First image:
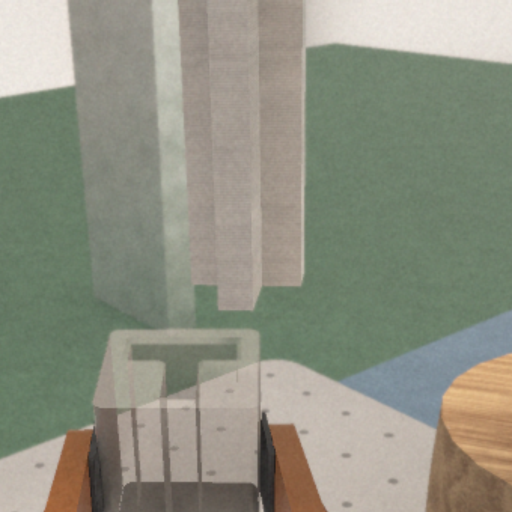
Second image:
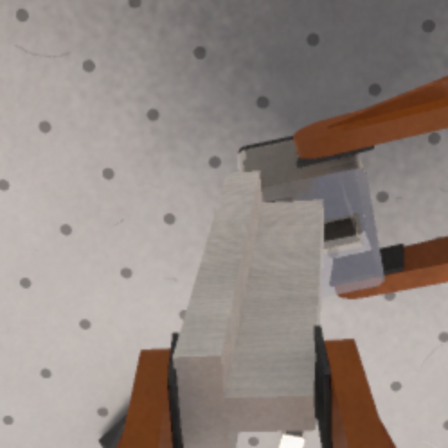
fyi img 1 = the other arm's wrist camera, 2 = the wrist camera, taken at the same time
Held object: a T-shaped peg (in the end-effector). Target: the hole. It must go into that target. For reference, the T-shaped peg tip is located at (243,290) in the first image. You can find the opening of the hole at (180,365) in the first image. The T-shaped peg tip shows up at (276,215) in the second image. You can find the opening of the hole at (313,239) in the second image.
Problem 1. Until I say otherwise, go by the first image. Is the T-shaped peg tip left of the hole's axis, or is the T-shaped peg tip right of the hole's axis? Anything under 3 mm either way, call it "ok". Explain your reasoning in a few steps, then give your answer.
Tip at (243,290), hole at (180,365)
Gap along the axis ≈ 11.3 mm
Pushed straight in, it lands at (243,347)
Its miss has a component of 63.1 px right
Scale that way ≈ 5.6 px/mm
Offset = 63.1 / 5.6 = 11.3 mm
Final answer: Right
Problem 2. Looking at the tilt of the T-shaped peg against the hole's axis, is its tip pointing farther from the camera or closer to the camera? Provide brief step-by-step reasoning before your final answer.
If it were straight, the T-shaped peg would be seen about 65° from end-on
It's seen about 71° from end-on
Its back end leans 71 - 65 = 6° farther from the camera, so its tip points closer to the camera
Final answer: Closer
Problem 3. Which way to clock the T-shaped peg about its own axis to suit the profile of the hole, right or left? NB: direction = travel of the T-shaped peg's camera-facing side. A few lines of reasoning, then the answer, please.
Across its tip, its midline runs from (188,290) to (299,291)
Matched to the hole, that would run from (187,292) to (299,289)
So it's rolled about 8° left
Final answer: Right
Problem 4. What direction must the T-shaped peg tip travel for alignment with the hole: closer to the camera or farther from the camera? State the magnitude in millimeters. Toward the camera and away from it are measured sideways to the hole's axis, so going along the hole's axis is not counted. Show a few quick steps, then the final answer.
The first image: tip at (243,290), hole at (180,365)
The second image: tip at (276,215), hole at (313,239)
Let g be the gap along the axis, d the offset away from the first image's camera, and s the offset to the right in the first image
s ≈ 11.3 mm
In the first image it looks 12.6 mm out along the axis: 0.87 g + 0.49 d - 0.02 s = 12.6
In the second image it looks -6.3 mm across the axis (right is positive): -1.0 d - 0.01 s = -6.3
Solving: g = 11.3 mm, d = 6.2 mm
Final answer: Closer, 6.2 mm
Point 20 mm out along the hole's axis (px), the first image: (176,259)
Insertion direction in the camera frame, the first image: [0.04, 0.84, 0.55]
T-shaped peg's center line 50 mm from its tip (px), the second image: (261,318)
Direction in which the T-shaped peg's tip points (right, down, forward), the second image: [0.08, -0.46, 0.89]
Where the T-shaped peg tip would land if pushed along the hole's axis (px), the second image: (274,199)
